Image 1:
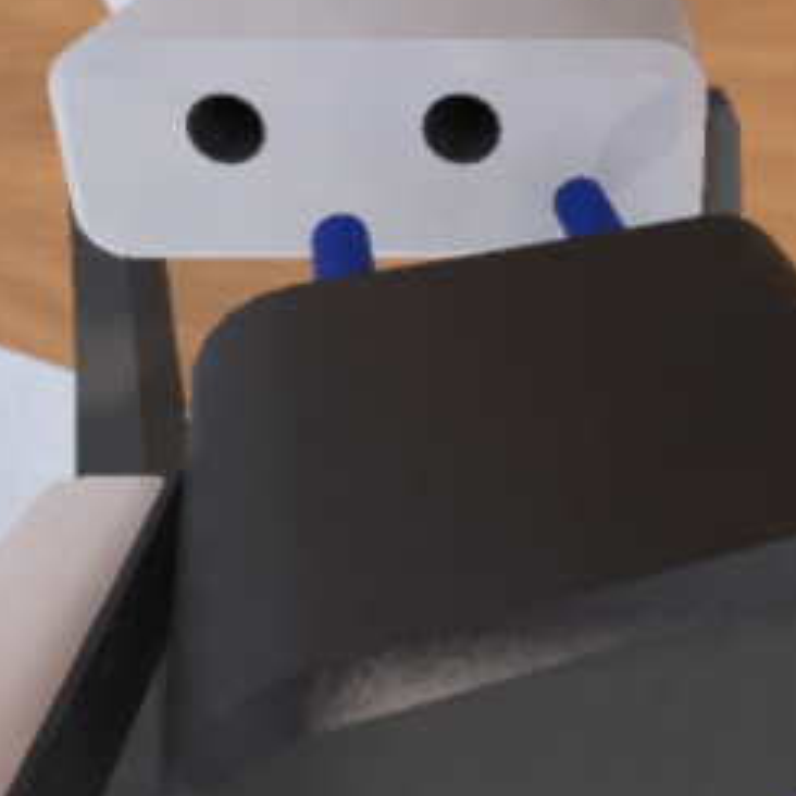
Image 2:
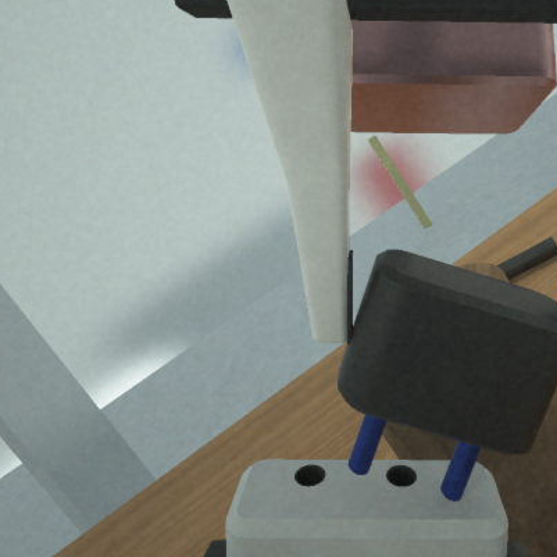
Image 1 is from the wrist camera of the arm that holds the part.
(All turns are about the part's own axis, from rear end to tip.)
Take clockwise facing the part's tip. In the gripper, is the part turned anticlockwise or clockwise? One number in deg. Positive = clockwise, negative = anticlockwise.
0
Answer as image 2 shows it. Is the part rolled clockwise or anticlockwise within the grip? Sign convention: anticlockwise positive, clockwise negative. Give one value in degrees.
0
